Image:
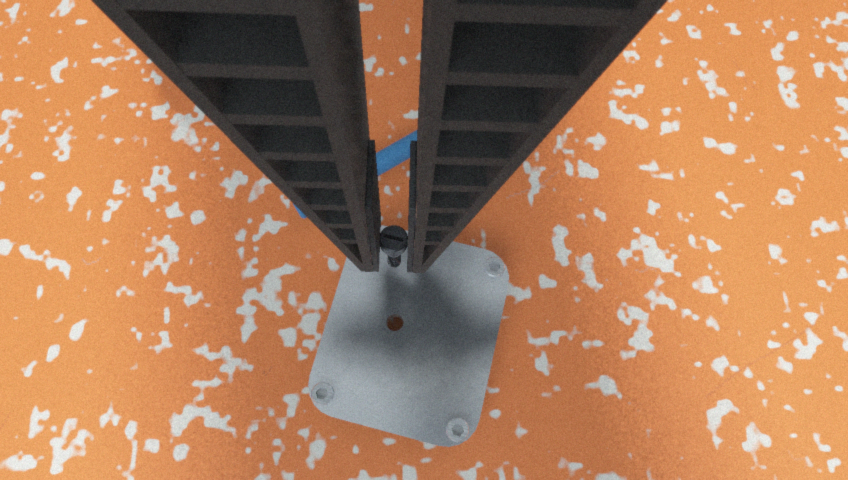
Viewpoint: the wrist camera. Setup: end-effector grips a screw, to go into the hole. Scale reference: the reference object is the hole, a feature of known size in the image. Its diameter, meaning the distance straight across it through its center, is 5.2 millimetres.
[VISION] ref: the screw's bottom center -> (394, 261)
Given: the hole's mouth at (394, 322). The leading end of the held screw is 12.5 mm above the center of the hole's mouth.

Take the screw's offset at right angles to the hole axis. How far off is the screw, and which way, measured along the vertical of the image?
15.6 mm toward the top
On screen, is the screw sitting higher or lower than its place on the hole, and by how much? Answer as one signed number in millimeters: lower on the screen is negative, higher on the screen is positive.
+15.6 mm
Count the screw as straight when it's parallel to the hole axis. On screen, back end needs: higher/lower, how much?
Lower, 2°
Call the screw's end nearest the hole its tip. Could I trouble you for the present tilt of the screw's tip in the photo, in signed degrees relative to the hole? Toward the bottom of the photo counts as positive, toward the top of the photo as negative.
+2°
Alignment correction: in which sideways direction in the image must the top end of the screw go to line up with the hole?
Left
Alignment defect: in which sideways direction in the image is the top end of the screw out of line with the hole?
Right
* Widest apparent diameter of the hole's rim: 17 px
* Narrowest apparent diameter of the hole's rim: 17 px
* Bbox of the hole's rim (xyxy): [386, 314, 403, 331]
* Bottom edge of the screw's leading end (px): (394, 268)
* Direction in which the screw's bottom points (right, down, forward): [-0.04, 0.36, 0.93]
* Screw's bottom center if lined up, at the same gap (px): (392, 314)
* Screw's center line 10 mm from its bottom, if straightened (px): (392, 251)
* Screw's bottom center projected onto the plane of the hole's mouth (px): (396, 273)
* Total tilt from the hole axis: 4°
